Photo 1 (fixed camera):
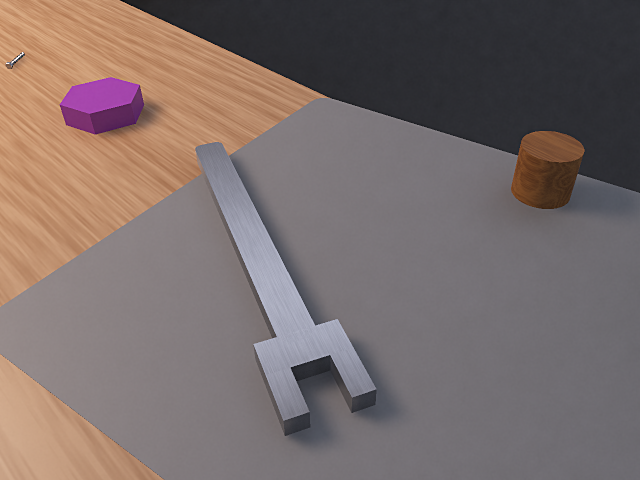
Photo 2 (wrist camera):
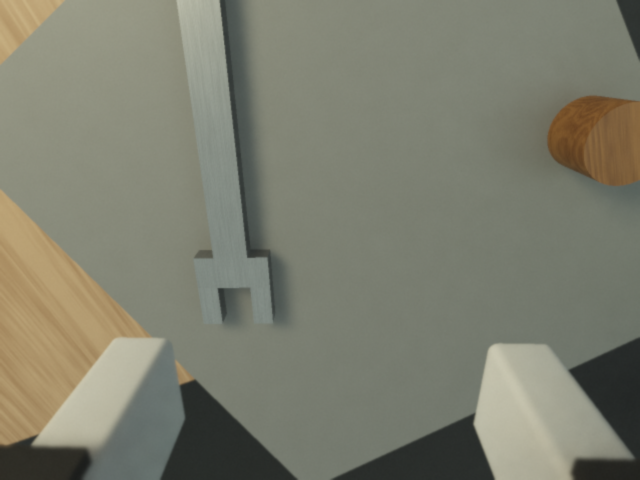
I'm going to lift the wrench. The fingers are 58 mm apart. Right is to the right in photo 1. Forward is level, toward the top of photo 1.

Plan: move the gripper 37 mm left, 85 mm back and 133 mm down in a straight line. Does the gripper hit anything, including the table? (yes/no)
no
